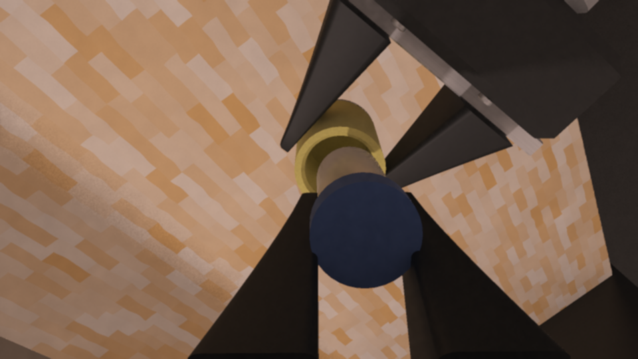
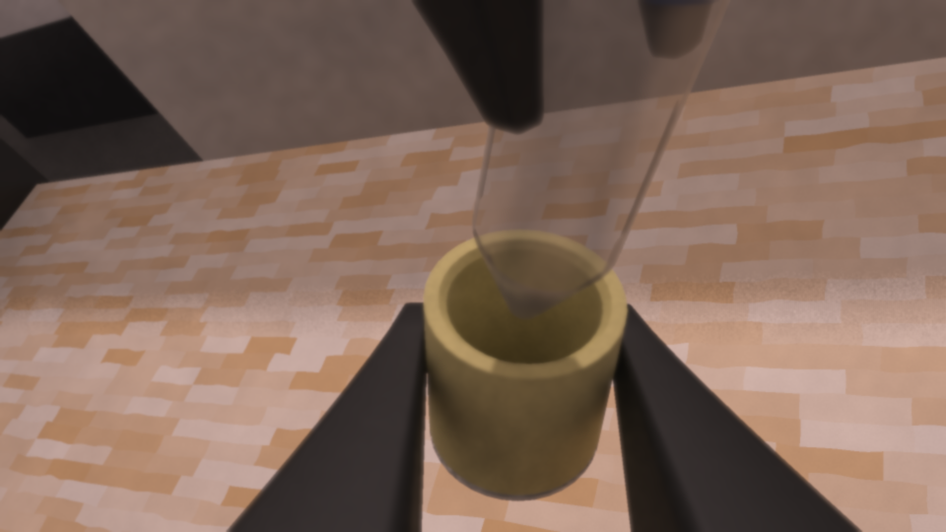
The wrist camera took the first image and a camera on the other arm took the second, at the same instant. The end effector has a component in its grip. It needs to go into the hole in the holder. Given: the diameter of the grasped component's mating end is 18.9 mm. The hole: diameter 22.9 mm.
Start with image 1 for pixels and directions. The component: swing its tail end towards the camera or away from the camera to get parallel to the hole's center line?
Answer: Away
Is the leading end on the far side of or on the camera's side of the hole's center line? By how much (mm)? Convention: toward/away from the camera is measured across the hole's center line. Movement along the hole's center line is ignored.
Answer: Camera's side, 1.6 mm
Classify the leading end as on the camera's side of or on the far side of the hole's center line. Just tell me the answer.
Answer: Camera's side
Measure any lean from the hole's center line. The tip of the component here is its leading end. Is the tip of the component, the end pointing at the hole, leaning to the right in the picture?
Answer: No
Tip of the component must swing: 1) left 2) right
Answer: 2
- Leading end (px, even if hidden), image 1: (345, 166)
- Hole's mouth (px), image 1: (340, 170)
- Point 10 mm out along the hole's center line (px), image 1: (341, 183)
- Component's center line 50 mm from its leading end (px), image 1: (359, 212)
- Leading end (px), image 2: (524, 305)
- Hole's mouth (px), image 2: (524, 297)
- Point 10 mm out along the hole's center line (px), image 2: (529, 247)
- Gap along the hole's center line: 1.0 mm
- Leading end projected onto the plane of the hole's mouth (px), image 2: (524, 310)
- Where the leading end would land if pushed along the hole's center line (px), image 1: (345, 165)
